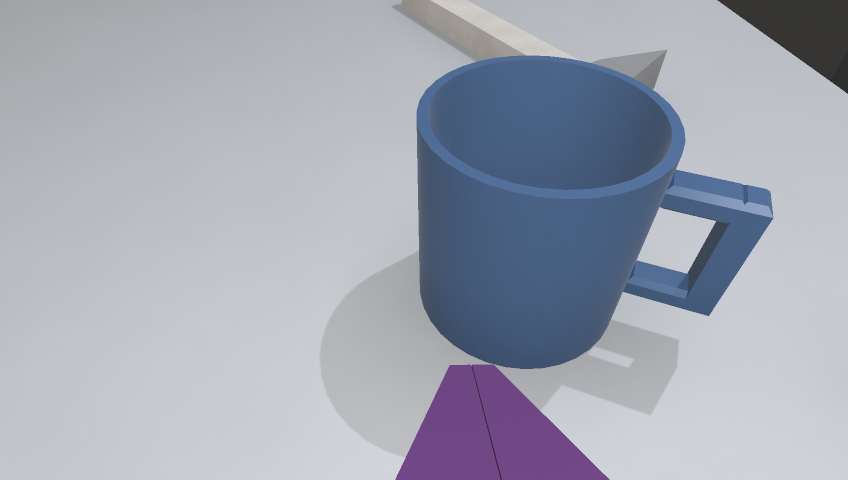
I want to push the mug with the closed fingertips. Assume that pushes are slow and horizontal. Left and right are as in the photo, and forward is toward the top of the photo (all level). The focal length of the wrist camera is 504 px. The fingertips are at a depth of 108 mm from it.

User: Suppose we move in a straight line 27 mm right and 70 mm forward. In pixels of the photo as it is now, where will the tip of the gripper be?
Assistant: (543, 188)

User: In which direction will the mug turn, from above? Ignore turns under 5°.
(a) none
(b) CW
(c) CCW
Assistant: a

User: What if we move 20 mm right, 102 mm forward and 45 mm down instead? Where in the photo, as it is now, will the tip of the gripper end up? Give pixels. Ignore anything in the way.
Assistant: (495, 223)

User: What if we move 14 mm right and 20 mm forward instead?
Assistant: (523, 320)

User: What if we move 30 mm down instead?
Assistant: (463, 453)

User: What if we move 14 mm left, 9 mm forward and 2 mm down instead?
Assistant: (404, 363)
